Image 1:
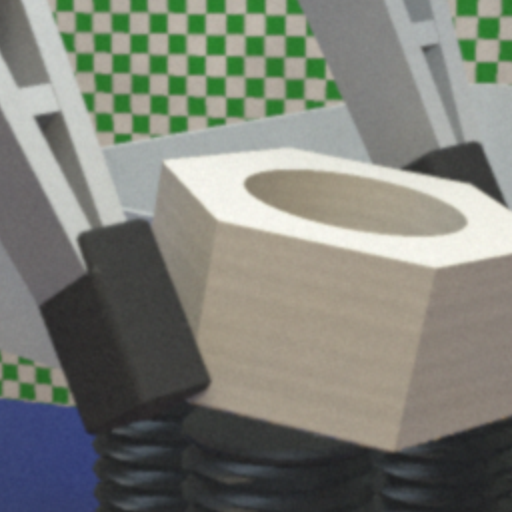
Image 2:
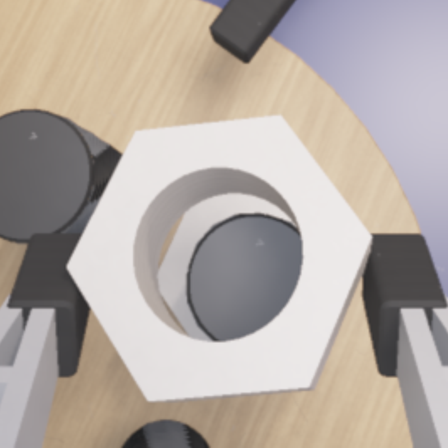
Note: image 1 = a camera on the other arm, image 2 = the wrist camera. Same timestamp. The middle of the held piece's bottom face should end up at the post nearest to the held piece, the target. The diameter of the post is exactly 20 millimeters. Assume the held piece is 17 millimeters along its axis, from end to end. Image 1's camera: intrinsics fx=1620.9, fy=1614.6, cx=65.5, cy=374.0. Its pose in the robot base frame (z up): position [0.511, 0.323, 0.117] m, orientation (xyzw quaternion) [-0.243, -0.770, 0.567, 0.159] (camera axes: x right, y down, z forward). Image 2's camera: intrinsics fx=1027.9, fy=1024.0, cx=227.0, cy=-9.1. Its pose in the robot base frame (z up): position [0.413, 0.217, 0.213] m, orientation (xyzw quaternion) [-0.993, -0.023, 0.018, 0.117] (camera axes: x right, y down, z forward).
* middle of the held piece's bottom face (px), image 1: x=319, y=370
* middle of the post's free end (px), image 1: x=283, y=418
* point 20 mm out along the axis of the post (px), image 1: x=285, y=216
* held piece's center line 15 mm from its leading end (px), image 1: x=350, y=221
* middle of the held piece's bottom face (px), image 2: x=233, y=270
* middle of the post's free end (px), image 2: x=254, y=283
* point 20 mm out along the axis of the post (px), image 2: x=254, y=290
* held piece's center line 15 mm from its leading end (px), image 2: x=219, y=254
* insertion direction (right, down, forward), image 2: [0.03, 0.23, 0.97]
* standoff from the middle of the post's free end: 4.8 mm
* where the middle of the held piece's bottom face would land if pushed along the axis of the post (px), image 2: x=234, y=269
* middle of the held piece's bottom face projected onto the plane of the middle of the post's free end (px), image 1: x=318, y=417
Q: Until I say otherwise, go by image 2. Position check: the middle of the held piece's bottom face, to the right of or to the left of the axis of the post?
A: left
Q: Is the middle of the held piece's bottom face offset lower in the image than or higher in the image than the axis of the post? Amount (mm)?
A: higher, 1.9 mm
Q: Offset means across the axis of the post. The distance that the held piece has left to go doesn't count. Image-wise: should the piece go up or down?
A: Down
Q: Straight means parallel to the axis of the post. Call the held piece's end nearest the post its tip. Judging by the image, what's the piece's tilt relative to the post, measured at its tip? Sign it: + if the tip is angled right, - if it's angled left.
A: 5°
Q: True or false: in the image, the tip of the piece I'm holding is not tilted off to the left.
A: True
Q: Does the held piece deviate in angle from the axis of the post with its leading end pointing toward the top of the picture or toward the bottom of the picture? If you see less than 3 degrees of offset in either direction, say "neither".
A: down
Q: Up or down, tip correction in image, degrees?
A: Up 9°
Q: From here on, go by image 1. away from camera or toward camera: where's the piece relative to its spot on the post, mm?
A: away from camera, 0.7 mm
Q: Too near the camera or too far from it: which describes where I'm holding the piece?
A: Too far from it.
